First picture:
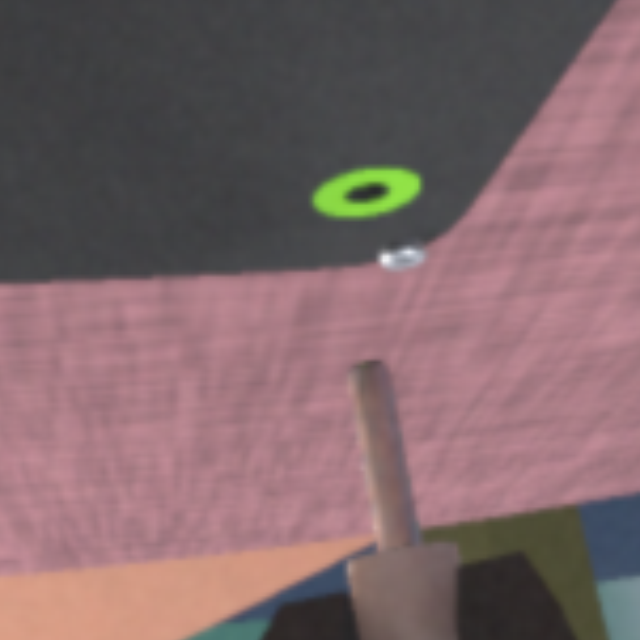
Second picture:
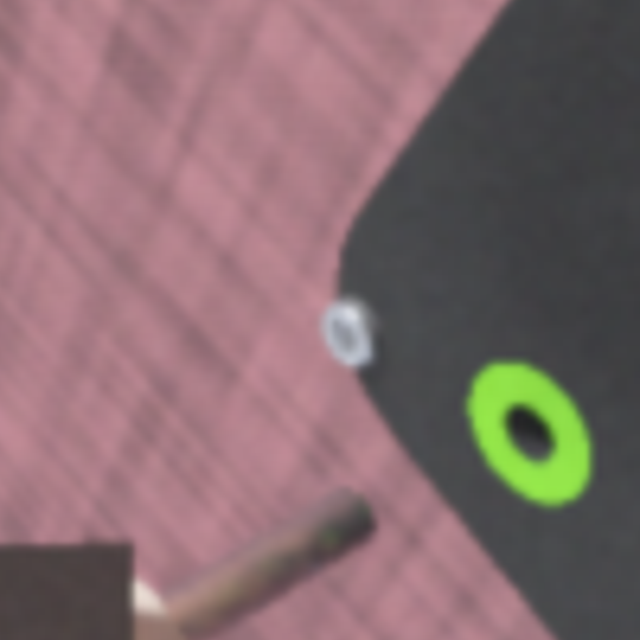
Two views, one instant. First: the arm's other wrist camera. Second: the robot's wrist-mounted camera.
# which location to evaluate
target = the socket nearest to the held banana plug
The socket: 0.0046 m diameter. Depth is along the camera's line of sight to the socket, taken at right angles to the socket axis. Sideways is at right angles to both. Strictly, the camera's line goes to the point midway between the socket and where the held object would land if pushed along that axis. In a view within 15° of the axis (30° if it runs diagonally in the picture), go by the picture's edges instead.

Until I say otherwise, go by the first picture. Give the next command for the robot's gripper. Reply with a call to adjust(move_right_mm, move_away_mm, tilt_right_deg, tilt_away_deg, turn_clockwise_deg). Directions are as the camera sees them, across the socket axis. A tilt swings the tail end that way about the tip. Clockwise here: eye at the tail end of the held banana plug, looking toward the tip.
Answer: adjust(2.9, -0.7, 1, -1, 0)
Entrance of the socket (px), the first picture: (367, 192)
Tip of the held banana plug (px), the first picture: (367, 365)
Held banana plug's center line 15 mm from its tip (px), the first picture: (395, 523)
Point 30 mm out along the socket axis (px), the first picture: (425, 495)
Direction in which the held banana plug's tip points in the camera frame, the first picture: [-0.20, -0.86, 0.46]
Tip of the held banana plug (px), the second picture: (359, 510)
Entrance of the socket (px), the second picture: (529, 433)
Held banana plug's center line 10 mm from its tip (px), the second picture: (242, 583)
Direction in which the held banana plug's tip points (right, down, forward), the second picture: [0.74, -0.40, 0.54]
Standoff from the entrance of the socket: 17 mm
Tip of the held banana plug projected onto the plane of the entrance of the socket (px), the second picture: (532, 397)
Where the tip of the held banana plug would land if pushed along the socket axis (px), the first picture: (337, 201)
